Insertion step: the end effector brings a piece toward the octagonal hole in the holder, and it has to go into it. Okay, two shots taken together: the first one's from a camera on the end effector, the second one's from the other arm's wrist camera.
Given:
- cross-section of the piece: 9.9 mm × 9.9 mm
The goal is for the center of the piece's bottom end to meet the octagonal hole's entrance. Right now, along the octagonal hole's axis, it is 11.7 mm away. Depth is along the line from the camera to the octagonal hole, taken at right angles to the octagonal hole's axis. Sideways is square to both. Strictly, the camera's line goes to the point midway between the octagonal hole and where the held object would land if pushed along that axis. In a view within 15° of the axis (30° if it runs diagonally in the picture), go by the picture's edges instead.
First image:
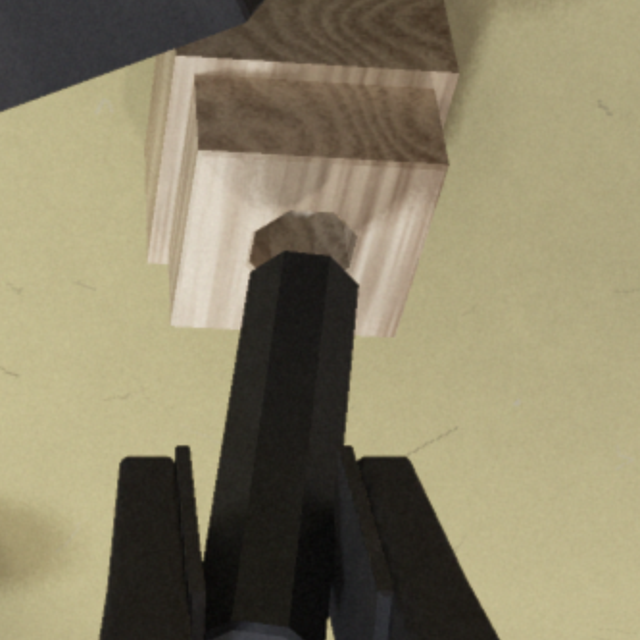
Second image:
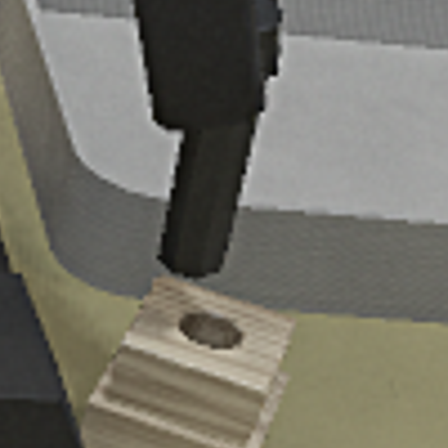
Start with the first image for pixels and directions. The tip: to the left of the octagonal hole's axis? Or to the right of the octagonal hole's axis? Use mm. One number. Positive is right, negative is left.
-0.4
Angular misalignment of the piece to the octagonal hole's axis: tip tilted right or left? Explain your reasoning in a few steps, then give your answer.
Tip at (302, 291)
30 mm back along its center line: (270, 539)
If it were straight, that would be at (331, 561)
The difference has a component of 57.6 px left
At about 12.7 px/mm, that's 57.6 / 12.7 = 4.5 mm
Its tail end leans asin(4.5 / 30) = 9° that way, so its tip points right
=> Right
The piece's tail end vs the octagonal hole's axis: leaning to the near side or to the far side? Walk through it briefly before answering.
If it were straight, the piece would be seen about 46° from end-on
It's seen about 41° from end-on
Its tail end leans 46 - 41 = 5° to the near side, so its tip points to the far side
=> Near side
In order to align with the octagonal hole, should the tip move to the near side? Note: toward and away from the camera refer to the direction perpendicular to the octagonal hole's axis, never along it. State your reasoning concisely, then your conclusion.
The first image: tip at (302, 291), octagonal hole at (303, 252)
The second image: tip at (191, 259), octagonal hole at (211, 329)
Let g be the gap along the axis, d the offset away from the first image's camera, and s the offset to the right in the first image
s ≈ -0.4 mm
In the first image it looks 3.5 mm out along the axis: 0.7 g + 0.71 d = 3.5
In the second image it looks -6.4 mm across the axis (right is positive): 0.98 d - 0.18 s = -6.4
Solving: g = 11.7 mm, d = -6.6 mm
=> No
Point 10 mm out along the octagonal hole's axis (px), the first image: (311, 326)
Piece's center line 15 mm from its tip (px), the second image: (208, 179)
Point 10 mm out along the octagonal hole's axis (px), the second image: (230, 275)
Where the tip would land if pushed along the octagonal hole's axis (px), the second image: (170, 322)
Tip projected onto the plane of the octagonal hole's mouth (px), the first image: (293, 203)
